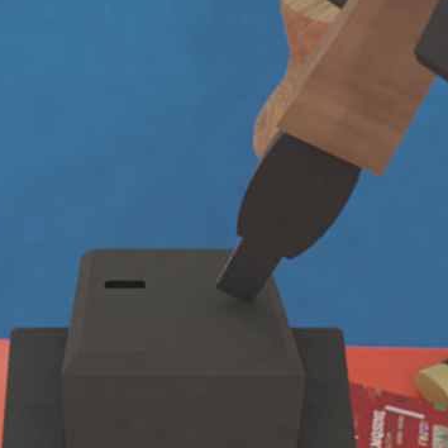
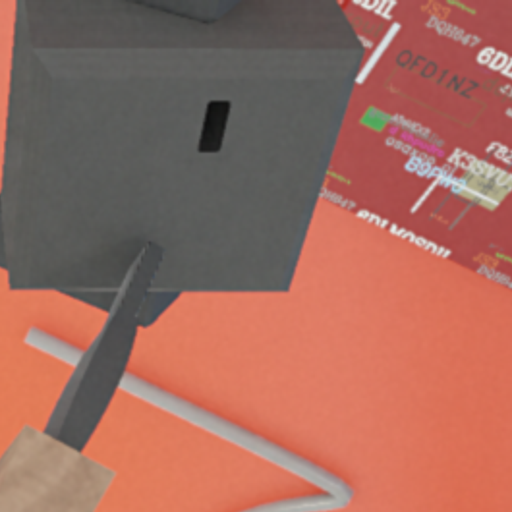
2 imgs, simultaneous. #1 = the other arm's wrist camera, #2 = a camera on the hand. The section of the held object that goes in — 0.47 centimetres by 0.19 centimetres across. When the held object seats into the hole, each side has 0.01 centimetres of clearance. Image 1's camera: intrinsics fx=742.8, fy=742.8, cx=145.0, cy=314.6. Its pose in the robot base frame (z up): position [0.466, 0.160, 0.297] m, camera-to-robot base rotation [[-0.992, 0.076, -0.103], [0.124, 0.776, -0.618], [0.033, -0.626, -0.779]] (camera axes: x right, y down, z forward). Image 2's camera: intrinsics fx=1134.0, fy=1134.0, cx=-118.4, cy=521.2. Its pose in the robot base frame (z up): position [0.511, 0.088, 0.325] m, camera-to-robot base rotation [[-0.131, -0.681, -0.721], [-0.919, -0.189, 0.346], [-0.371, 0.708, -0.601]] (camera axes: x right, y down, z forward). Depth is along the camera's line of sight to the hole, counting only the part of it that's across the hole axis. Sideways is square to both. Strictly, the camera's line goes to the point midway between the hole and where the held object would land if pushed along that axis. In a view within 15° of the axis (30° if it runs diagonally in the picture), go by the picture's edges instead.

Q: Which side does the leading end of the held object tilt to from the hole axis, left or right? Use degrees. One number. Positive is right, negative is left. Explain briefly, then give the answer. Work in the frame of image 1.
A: Leading end at (235, 291)
30 mm back along its center line: (362, 81)
If it were straight, that would be at (254, 10)
The difference has a component of 94.2 px right
At about 11.44 px/mm, that's 94.2 / 11.44 = 8.2 mm
Its tail end leans asin(8.2 / 30) = 16° that way, so its leading end points left
Answer: -16
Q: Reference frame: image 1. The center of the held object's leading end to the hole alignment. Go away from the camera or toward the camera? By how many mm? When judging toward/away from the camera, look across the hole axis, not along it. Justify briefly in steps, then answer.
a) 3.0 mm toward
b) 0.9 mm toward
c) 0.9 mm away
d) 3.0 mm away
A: Image 1: leading end at (235, 291), hole at (124, 284)
Image 2: leading end at (148, 257), hole at (214, 127)
Let g be the gap along the axis, d the offset away from image 1's camera, and s the offset to the right in image 1
s ≈ 12.9 mm
In image 1 it looks -0.9 mm out along the axis: 0.88 g + 0.47 d - 0.04 s = -0.9
In image 2 it looks -9.3 mm across the axis (right is positive): 0.85 d - 0.52 s = -9.3
Solving: g = 1.2 mm, d = -3.0 mm
Answer: d
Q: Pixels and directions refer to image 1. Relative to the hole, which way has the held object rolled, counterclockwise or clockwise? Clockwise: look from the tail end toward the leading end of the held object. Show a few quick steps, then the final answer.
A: Across its leading end, its midline runs from (216, 282) to (253, 299)
Matched to the hole, that would run from (215, 287) to (254, 295)
So it's rolled about 17° clockwise
Answer: clockwise
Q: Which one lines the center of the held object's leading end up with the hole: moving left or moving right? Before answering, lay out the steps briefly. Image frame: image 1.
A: Leading end at (235, 291), hole at (124, 284)
Gap along the axis ≈ 1.2 mm
Pushed straight in, it lands at (234, 300)
Its miss has a component of 110.0 px right
Scale that way ≈ 8.52 px/mm
Offset = 110.0 / 8.52 = 12.9 mm
Answer: left
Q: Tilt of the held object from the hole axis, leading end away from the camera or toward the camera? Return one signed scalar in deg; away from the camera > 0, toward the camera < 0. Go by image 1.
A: 24
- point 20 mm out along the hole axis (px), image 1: (122, 118)
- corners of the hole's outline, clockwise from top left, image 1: (104, 280), (145, 280), (145, 288), (104, 288)
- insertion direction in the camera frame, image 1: [0.00, 0.86, 0.51]
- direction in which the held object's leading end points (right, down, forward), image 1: [-0.25, 0.55, 0.80]
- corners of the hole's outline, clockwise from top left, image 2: (208, 100), (232, 100), (219, 152), (196, 152)
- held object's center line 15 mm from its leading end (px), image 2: (93, 378)
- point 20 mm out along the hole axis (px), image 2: (261, 260)
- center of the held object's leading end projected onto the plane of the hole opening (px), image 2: (146, 250)
